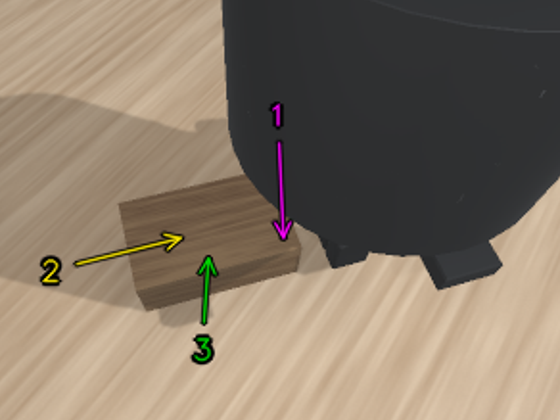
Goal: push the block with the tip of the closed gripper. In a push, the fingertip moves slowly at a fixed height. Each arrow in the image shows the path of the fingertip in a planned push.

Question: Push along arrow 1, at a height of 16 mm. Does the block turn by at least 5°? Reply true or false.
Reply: true
